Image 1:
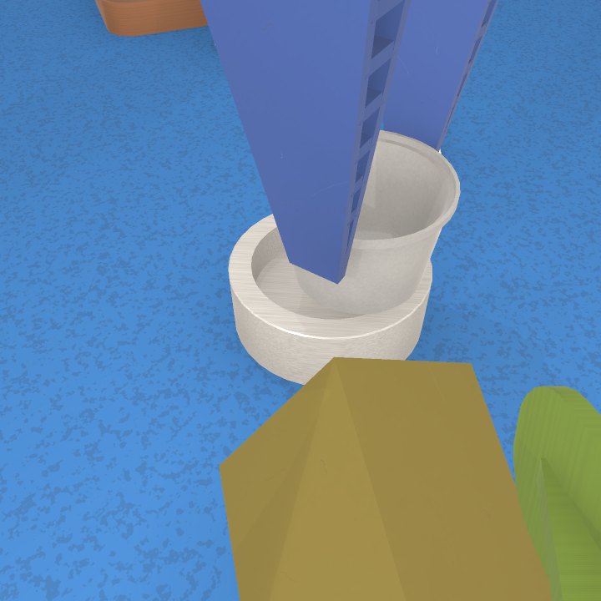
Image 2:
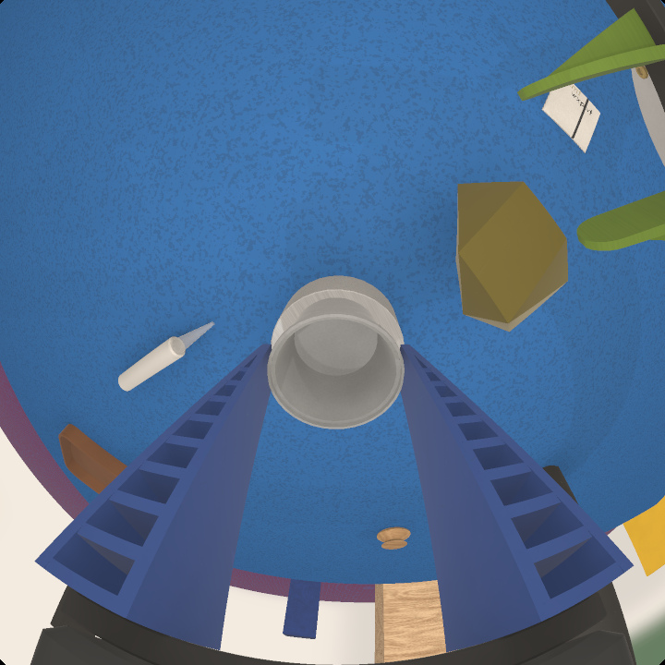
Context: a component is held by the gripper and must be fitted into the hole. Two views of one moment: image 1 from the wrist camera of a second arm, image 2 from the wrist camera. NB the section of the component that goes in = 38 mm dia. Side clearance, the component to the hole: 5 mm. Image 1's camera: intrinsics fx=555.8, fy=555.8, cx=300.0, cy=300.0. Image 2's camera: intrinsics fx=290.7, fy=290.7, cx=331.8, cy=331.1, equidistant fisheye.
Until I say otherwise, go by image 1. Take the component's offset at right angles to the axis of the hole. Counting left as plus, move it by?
8.3 mm
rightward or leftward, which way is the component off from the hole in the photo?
rightward
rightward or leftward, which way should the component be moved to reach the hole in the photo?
leftward
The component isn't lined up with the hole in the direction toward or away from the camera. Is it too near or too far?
Too near
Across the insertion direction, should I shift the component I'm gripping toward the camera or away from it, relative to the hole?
I should shift it away from the camera.
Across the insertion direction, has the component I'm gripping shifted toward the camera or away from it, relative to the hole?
It has shifted toward the camera.
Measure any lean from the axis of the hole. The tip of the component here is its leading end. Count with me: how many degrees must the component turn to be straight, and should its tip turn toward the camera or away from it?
3 degrees, toward the camera.
